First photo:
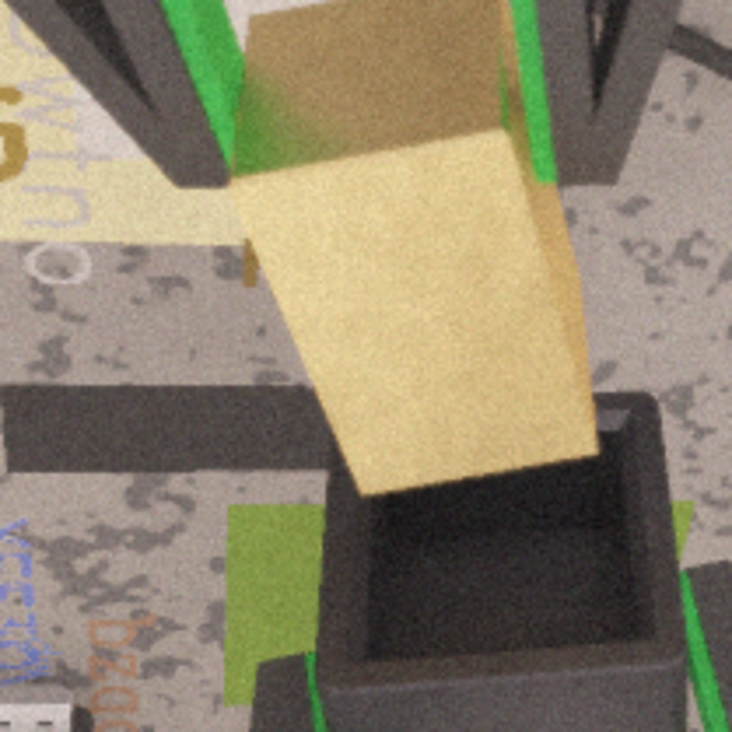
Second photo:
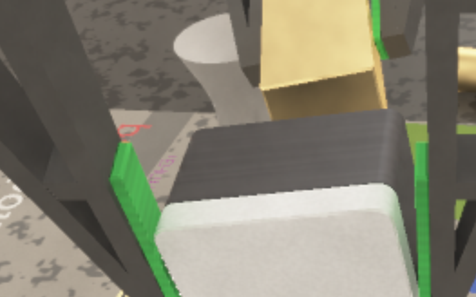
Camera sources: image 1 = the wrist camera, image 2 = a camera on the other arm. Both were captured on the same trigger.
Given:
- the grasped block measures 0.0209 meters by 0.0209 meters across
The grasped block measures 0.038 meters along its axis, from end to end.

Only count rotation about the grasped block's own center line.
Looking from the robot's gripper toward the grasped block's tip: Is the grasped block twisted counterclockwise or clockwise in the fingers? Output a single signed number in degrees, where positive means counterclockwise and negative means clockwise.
+6
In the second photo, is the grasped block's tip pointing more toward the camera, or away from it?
toward
